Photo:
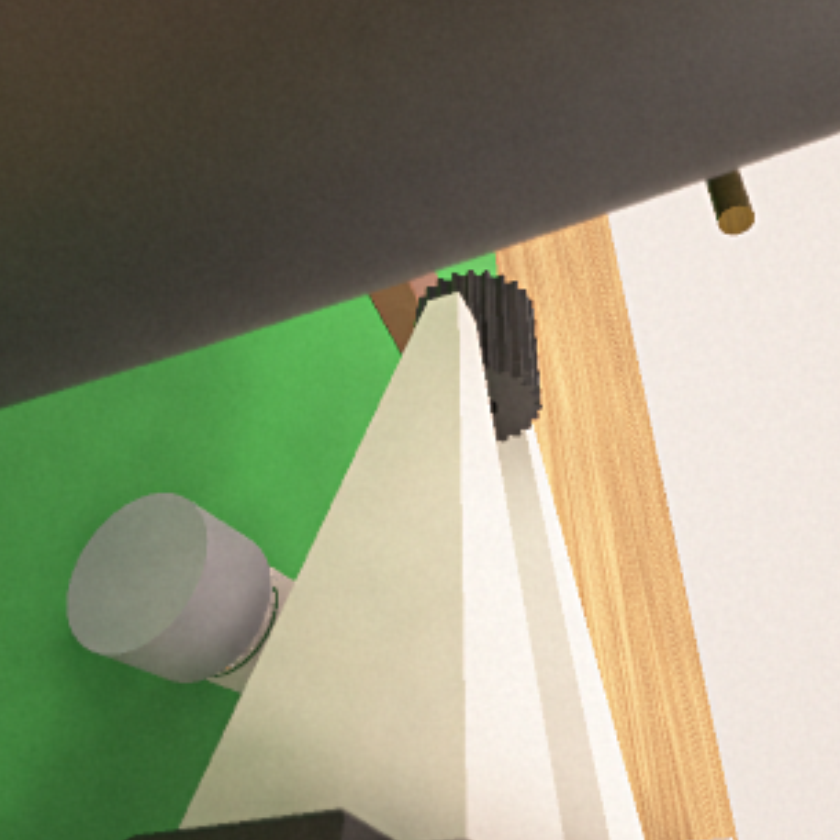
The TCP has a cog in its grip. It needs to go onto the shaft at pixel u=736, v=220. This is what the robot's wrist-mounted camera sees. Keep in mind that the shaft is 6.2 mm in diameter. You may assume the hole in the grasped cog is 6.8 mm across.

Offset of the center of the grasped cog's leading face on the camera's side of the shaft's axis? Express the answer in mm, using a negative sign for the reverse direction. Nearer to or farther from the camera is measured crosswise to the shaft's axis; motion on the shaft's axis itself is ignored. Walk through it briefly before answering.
Leading end at (474, 313), shaft at (736, 220)
Gap along the axis ≈ 6.1 mm
Pushed straight on, it lands at (475, 290)
Its miss has a component of 27.8 px away from the camera
Scale that way ≈ 4.34 px/mm
Offset = 27.8 / 4.34 = 6.4 mm
Final answer: -6.4
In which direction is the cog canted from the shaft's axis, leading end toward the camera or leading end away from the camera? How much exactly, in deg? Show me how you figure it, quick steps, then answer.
If it were straight, the cog would be seen about 43° from end-on
It's seen about 46° from end-on
Its tail end leans 46 - 43 = 3° away from the camera, so its leading end points toward the camera
Final answer: toward, 3 deg
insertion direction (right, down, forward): [0.00, -0.74, 0.68]
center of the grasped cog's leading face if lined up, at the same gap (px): (743, 243)
